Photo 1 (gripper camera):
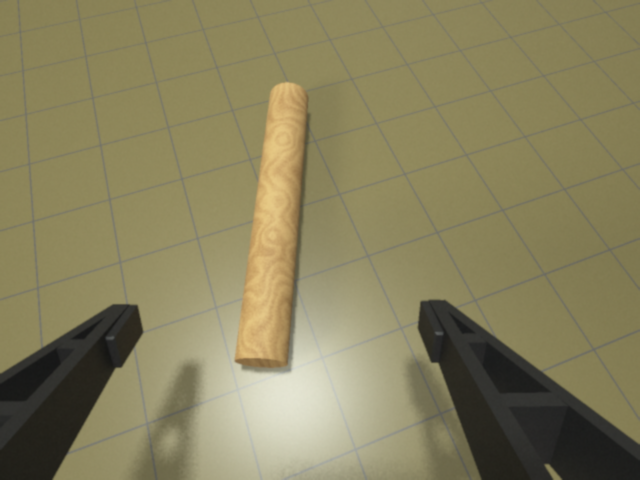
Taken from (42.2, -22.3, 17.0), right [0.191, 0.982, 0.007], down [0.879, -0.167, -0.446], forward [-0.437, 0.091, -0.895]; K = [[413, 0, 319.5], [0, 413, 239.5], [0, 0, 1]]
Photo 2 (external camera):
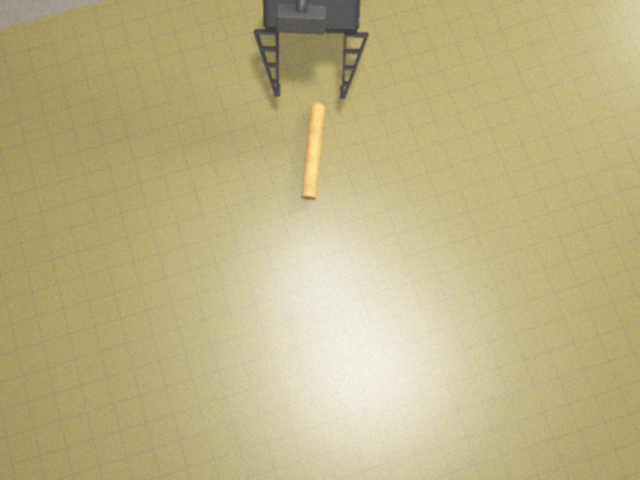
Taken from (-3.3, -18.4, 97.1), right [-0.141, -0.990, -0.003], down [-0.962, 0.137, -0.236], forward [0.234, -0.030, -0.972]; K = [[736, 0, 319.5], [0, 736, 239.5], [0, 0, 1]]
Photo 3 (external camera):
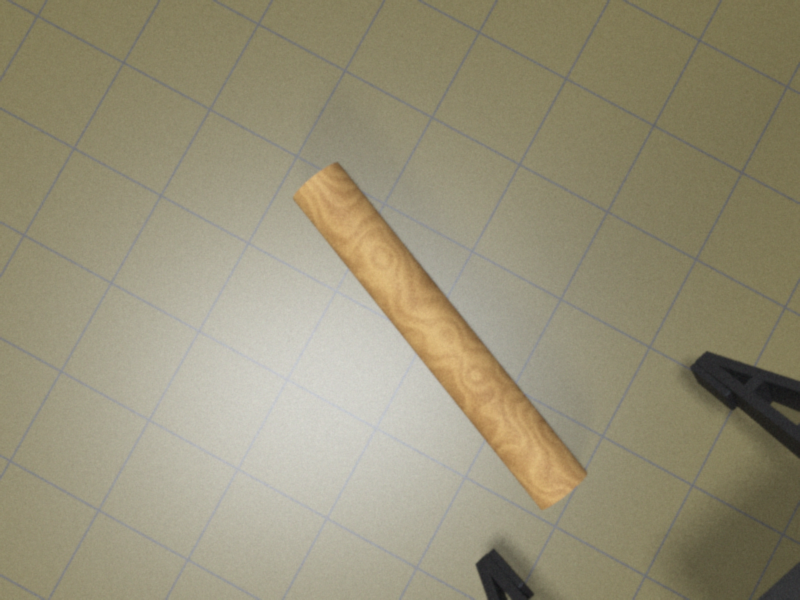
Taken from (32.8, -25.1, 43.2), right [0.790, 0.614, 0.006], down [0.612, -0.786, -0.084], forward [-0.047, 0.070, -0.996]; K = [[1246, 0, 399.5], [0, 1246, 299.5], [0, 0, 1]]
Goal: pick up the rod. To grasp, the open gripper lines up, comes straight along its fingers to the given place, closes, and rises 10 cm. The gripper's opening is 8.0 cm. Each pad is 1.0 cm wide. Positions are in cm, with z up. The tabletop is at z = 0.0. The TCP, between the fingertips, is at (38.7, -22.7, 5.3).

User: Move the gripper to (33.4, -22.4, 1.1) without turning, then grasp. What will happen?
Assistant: It's held firmly, and lifts cleanly.

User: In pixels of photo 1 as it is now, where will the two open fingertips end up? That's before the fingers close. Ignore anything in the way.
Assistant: (183, 226) and (366, 224)

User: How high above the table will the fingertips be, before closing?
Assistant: 1.1 cm
